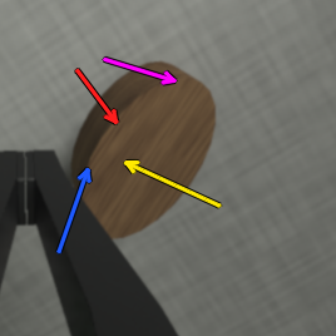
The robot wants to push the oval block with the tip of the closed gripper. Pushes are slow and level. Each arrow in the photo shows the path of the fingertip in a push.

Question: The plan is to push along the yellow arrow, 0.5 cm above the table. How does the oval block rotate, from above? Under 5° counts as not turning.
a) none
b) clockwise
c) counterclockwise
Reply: b

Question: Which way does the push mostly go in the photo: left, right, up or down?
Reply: left

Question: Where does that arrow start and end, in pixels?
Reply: From (219, 205) to (126, 162)
